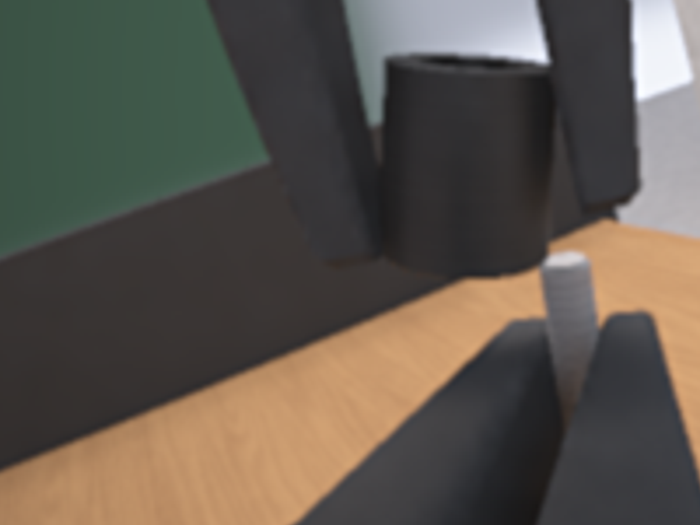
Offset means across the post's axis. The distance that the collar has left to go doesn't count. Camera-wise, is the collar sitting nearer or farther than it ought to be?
nearer
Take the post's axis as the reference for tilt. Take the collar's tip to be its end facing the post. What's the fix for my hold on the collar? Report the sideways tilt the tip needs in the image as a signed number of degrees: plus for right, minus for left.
10°
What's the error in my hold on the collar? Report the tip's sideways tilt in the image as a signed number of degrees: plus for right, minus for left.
-10°
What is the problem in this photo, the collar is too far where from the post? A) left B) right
A
